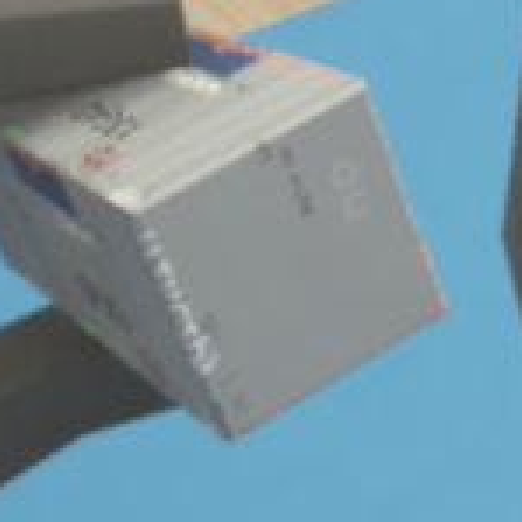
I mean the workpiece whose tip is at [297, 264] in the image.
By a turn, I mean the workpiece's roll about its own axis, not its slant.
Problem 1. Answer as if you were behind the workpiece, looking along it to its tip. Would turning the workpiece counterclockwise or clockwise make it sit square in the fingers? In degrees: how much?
Counterclockwise, 11°
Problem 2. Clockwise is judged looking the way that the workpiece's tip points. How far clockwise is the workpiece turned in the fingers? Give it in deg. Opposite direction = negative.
11
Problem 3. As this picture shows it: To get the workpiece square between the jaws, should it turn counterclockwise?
No
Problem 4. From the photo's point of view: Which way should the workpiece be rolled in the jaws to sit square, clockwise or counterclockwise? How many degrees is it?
Clockwise, 11°
